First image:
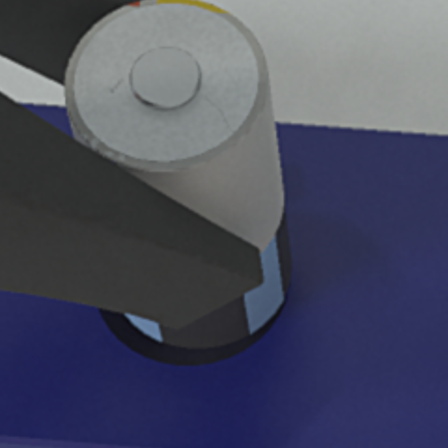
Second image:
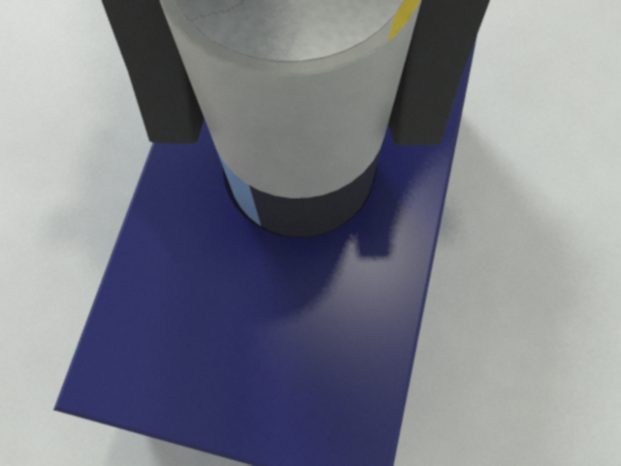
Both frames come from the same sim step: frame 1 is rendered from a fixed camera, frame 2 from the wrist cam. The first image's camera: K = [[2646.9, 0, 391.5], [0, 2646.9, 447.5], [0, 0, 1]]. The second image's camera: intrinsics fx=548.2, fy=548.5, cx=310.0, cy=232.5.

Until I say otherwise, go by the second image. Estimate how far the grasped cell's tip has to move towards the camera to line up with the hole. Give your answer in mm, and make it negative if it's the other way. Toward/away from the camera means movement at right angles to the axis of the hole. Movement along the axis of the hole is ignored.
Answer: -1.6
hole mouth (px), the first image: [192, 277]
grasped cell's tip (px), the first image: [201, 268]
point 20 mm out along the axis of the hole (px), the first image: [178, 208]
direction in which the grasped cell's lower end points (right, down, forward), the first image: [0.02, 0.41, 0.91]
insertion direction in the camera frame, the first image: [0.02, 0.41, 0.91]
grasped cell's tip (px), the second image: [301, 168]
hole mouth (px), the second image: [299, 164]
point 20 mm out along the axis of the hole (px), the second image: [296, 109]
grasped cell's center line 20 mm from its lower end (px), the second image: [298, 113]
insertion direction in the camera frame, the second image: [0.00, 0.29, 0.96]
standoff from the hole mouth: 1.6 mm
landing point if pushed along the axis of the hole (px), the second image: [301, 172]
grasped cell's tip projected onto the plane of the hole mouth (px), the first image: [202, 273]
